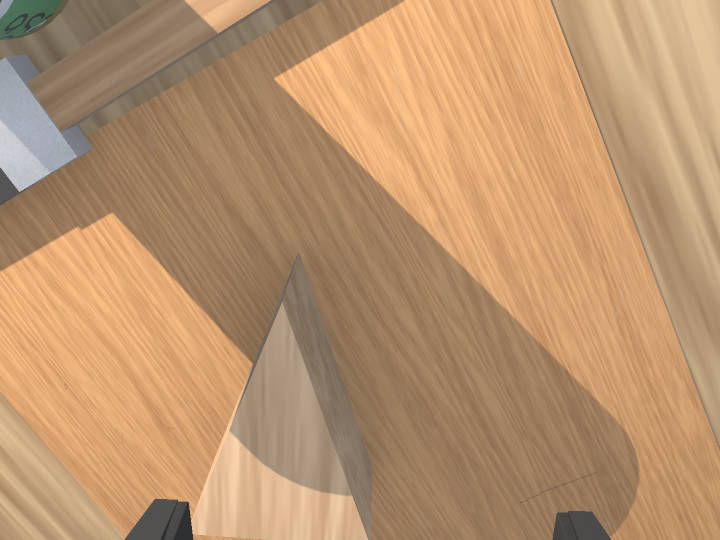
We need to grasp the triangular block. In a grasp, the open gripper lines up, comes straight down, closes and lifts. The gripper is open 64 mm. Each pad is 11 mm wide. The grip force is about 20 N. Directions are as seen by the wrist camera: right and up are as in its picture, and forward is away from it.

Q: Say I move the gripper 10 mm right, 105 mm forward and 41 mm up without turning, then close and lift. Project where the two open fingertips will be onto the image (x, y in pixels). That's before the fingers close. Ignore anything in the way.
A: (300, 282) and (487, 286)

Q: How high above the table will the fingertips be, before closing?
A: 25 mm

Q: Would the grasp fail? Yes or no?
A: Yes

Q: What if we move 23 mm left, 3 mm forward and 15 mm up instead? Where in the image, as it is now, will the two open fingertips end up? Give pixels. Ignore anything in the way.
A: (74, 434) and (422, 443)

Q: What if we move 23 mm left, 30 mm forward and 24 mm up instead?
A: (126, 366) and (409, 373)

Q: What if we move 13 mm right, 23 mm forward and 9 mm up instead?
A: (281, 440) and (581, 448)
